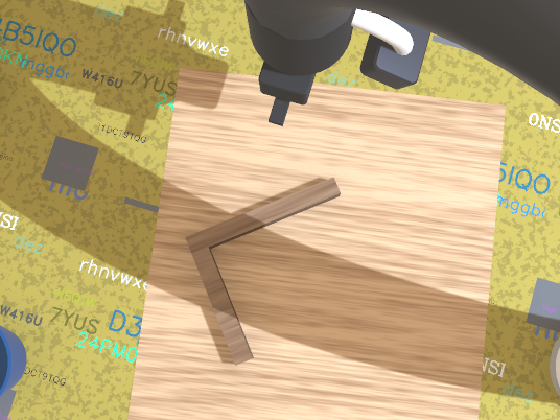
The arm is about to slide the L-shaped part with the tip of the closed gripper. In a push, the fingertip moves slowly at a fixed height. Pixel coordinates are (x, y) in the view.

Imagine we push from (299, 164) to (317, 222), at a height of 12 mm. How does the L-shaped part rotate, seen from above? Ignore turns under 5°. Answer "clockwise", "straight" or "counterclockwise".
clockwise
